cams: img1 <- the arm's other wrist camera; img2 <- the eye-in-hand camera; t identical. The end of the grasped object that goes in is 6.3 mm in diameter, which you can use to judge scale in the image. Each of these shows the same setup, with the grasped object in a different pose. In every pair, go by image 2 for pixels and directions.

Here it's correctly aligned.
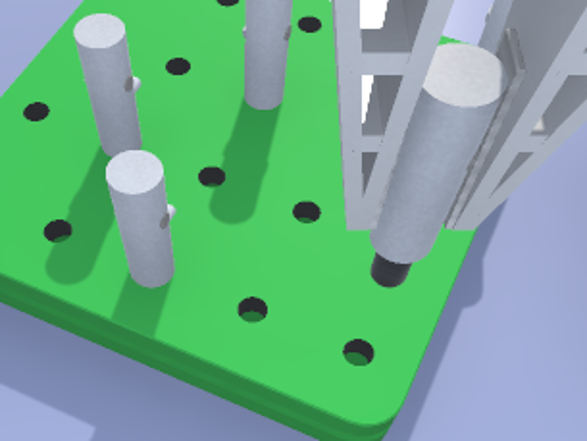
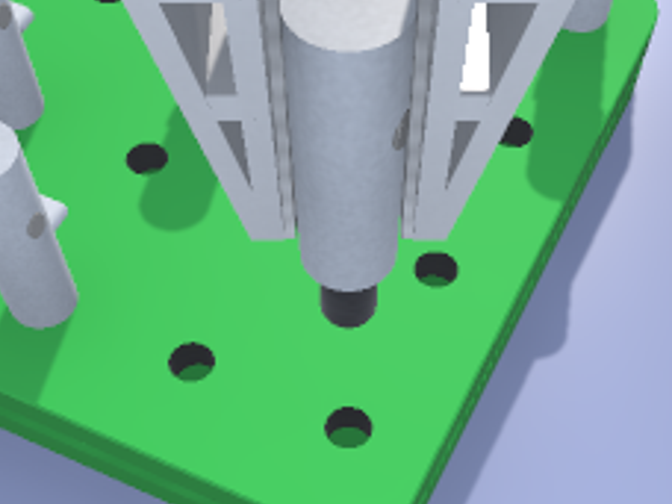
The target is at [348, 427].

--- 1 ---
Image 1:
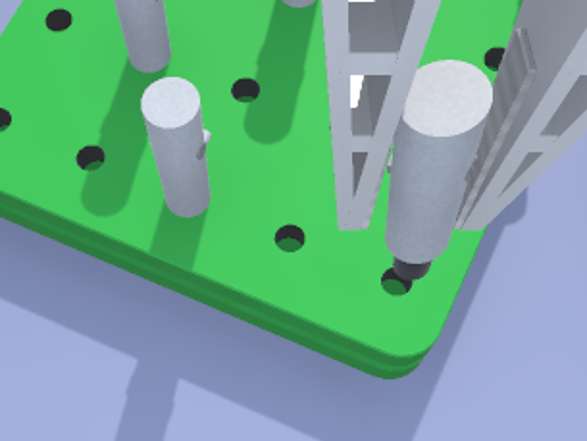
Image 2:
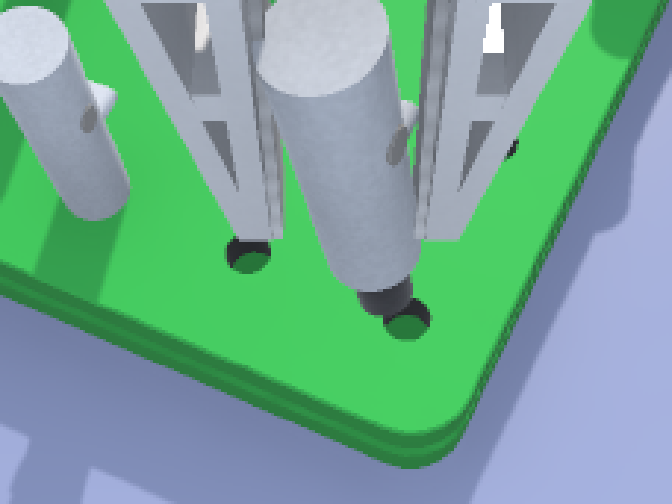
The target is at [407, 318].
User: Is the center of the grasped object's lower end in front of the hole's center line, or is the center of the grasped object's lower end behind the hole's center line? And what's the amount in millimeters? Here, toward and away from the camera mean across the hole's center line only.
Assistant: 8.9 mm in front

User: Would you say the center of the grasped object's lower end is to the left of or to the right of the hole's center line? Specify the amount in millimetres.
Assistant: 2.8 mm left

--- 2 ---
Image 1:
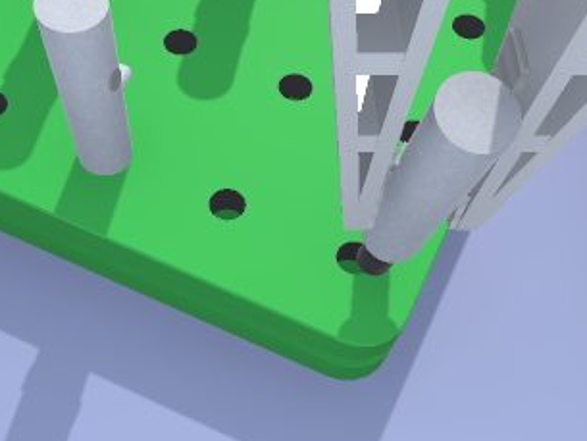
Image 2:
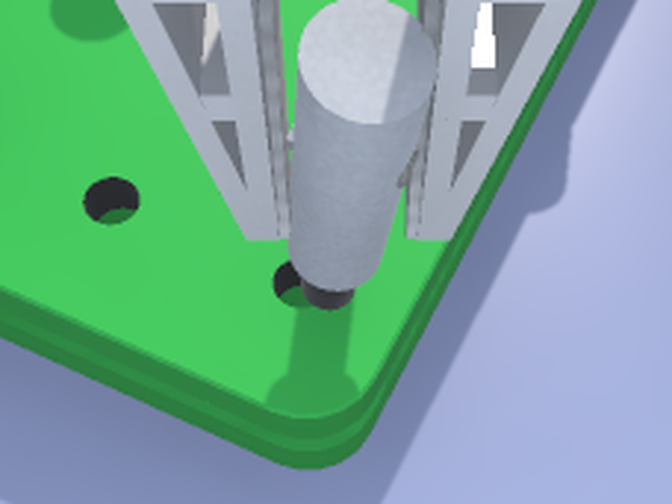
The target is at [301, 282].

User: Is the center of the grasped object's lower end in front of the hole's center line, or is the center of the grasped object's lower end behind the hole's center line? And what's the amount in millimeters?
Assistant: 0.8 mm in front

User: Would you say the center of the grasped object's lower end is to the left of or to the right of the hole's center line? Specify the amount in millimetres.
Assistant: 3.0 mm right

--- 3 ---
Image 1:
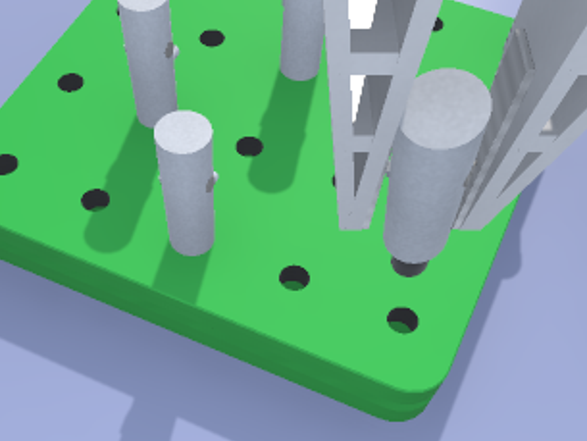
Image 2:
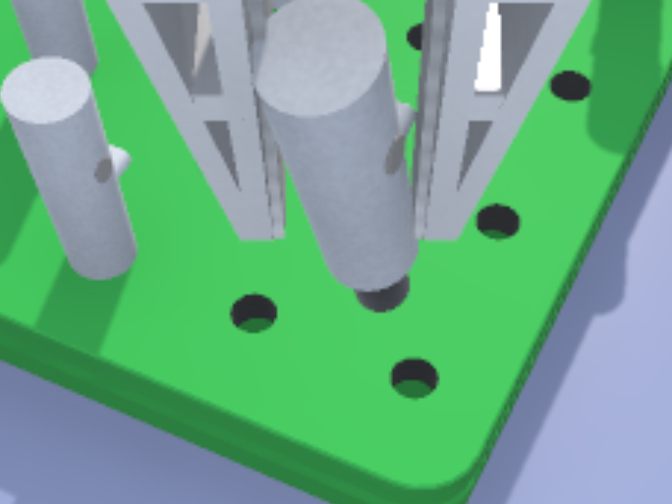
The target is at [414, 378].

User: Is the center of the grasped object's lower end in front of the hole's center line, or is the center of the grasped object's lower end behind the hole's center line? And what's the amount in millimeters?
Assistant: 3.7 mm in front

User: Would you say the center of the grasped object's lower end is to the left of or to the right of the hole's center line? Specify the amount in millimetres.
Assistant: 4.8 mm left
